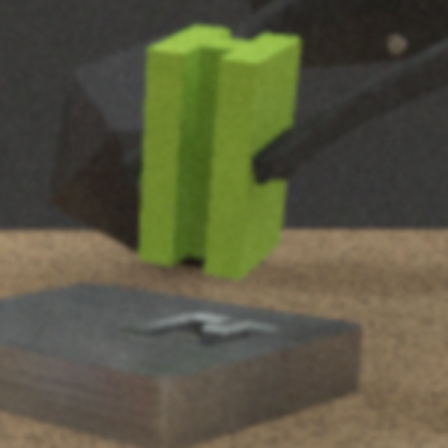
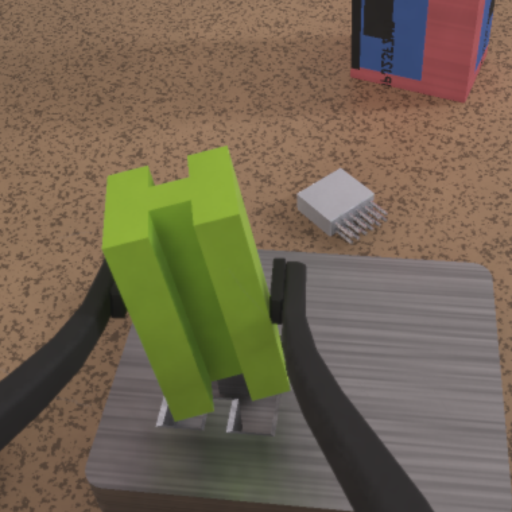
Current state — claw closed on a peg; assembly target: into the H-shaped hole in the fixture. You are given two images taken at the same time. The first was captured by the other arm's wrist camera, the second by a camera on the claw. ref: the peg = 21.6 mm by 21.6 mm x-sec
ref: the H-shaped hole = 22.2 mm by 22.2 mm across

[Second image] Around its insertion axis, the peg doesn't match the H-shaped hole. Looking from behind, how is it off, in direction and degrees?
Counter-clockwise by 17°

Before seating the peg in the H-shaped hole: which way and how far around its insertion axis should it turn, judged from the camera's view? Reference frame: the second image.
clockwise 17°

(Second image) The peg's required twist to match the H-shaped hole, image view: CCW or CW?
CW

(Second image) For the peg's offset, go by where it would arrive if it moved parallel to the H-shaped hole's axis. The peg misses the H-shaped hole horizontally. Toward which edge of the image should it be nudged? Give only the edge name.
left

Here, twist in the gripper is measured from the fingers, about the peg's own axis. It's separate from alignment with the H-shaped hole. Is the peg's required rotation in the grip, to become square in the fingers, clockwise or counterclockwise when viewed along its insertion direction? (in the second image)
Clockwise

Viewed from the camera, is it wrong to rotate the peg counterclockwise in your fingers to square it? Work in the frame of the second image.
Yes

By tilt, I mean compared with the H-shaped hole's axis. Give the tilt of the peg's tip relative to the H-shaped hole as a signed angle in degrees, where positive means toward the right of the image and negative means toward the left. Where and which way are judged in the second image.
+7°

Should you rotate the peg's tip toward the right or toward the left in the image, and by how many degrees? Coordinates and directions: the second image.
Toward the left, 7°

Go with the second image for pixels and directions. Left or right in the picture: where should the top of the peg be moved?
Right

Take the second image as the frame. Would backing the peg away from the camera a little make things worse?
No

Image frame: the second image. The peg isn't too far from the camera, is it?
No, it isn't.

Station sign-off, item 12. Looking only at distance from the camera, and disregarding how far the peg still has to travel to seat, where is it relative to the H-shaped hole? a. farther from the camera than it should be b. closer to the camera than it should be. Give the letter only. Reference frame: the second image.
b

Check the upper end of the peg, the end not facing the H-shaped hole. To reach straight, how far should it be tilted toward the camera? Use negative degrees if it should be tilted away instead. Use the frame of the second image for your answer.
11°

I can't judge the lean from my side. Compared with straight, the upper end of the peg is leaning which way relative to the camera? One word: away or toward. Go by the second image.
away

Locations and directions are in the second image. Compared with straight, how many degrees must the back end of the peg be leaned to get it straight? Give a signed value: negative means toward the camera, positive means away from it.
-11°
